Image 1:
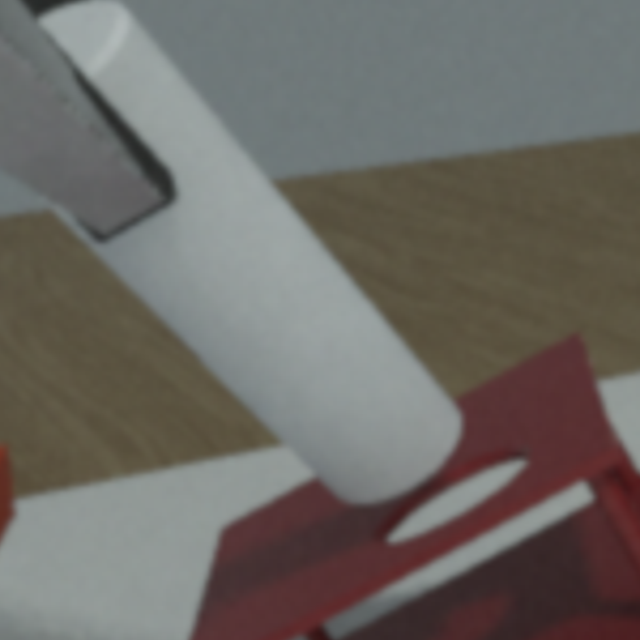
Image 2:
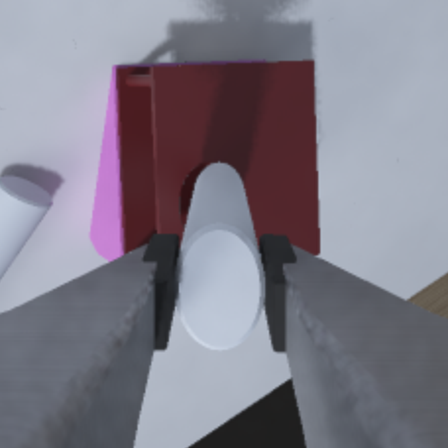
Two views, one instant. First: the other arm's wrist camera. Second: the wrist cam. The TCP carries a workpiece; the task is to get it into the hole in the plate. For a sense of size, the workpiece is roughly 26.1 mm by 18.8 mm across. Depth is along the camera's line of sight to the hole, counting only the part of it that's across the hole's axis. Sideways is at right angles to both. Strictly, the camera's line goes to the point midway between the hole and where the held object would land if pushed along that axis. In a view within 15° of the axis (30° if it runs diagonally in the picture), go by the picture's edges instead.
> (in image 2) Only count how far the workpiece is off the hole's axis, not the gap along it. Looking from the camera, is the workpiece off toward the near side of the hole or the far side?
Near side
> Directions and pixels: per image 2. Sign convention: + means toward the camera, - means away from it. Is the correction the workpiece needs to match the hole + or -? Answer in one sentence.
The correction is -.
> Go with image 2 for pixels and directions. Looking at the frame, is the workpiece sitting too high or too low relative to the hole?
Too high
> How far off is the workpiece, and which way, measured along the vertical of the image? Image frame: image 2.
3 mm toward the top
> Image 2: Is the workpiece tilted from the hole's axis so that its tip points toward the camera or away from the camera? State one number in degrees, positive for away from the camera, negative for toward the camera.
+30.2
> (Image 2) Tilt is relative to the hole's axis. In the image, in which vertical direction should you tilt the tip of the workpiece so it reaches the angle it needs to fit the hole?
Down
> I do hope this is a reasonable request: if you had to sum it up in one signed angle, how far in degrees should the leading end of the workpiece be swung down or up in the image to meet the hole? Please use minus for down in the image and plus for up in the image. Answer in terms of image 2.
-10.4°
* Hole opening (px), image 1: (451, 493)
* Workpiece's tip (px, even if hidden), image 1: (397, 453)
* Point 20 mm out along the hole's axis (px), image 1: (393, 398)
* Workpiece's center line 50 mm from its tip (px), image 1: (243, 283)
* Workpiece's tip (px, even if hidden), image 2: (219, 197)
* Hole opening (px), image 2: (206, 202)
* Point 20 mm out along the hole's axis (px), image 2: (235, 212)
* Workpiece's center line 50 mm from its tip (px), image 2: (219, 230)
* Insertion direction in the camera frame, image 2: [-0.50, 0.00, 0.87]
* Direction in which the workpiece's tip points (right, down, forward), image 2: [0.03, 0.01, 1.00]
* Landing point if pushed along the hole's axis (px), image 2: (203, 192)
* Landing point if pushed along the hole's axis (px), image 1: (430, 507)
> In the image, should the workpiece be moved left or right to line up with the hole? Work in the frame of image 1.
Right
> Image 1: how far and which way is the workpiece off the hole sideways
4 mm left
